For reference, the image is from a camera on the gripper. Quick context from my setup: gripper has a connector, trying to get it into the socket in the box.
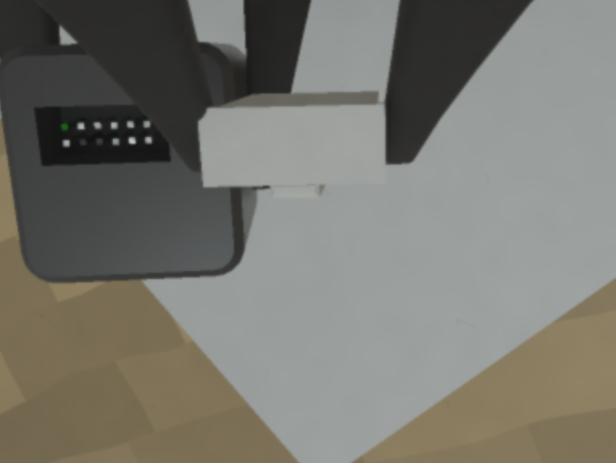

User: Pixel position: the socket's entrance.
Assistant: (103,134)

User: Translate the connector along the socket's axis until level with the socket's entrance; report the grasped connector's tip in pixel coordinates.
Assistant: (316,117)

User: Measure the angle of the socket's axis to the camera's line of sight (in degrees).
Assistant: 16°

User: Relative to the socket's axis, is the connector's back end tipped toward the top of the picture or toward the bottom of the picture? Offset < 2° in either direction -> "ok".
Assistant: ok

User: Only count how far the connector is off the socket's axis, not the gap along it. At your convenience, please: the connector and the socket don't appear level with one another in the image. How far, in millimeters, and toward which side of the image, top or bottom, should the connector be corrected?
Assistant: Toward the bottom, 1.9 mm

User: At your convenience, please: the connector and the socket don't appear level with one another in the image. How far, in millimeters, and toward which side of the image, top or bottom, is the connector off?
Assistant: Toward the top, 1.9 mm

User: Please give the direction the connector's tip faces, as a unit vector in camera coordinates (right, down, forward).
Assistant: [0.04, -0.25, 0.97]

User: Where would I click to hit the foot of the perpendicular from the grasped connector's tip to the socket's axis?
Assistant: (97,137)

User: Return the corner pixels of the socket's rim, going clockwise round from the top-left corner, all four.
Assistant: (33,107), (165,103), (171,161), (41,166)

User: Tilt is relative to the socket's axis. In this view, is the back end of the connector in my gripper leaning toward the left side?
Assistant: Yes

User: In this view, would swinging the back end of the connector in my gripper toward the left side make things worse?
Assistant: Yes

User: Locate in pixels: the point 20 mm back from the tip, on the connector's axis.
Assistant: (297,141)

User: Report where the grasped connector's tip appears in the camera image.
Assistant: (317,119)

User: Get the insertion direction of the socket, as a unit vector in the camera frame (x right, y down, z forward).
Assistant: [-0.08, -0.25, 0.96]

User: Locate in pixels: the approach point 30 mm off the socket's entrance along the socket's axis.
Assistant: (6,177)

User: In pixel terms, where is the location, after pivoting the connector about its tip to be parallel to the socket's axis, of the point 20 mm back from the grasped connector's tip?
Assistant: (323,140)

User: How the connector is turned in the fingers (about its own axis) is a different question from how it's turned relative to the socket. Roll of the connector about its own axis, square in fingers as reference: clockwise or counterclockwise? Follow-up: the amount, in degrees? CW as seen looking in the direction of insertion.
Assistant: 0°
